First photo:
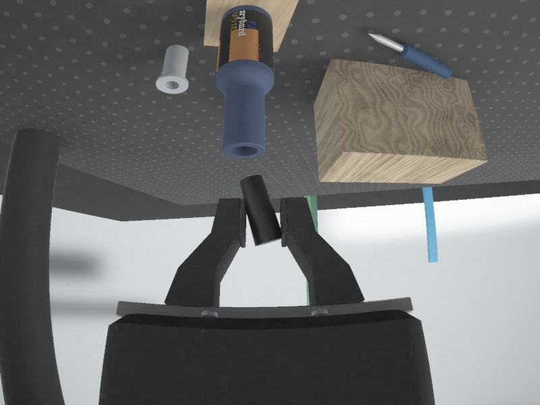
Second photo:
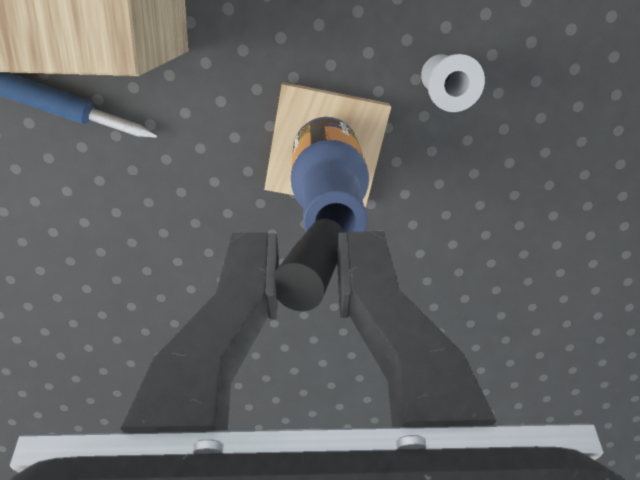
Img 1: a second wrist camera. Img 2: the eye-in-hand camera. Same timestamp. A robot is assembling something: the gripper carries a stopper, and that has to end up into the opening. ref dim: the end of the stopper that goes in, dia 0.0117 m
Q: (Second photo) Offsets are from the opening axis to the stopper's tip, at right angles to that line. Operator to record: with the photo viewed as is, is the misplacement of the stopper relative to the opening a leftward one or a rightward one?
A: Leftward
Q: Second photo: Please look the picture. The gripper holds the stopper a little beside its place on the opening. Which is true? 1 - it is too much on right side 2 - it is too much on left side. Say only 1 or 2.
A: 2
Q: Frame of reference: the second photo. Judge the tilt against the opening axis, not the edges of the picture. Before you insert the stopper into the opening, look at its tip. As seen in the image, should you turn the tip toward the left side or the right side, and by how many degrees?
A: The left side, 15.5 degrees
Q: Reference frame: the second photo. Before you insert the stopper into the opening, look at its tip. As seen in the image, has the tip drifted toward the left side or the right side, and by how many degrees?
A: The right side, 15.5 degrees
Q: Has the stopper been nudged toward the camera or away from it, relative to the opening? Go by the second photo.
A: Toward it
